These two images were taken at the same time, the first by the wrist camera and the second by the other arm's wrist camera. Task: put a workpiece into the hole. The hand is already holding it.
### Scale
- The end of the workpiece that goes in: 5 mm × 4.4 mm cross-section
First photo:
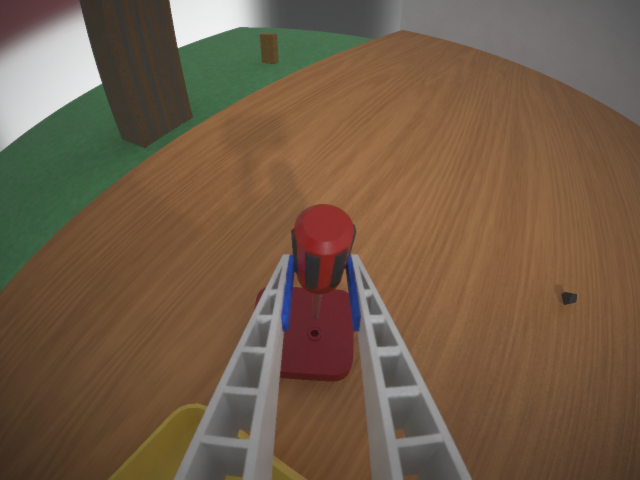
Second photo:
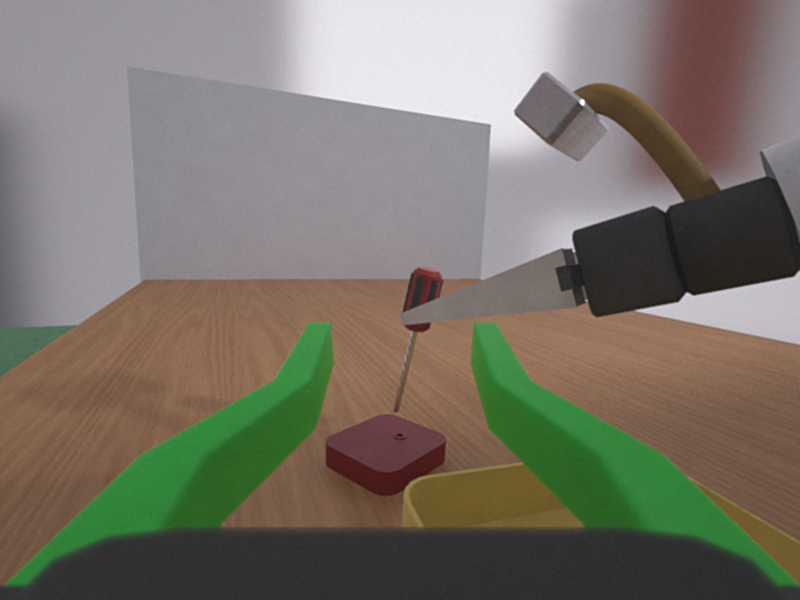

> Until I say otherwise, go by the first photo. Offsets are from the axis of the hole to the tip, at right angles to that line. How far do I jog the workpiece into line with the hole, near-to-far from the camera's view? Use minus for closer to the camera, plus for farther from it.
-5 mm
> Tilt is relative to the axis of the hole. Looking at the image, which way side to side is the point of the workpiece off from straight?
Left
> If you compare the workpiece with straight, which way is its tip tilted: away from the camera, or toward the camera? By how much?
Away from the camera, 11 degrees
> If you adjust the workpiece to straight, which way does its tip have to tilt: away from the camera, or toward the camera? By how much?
Toward the camera, 11 degrees
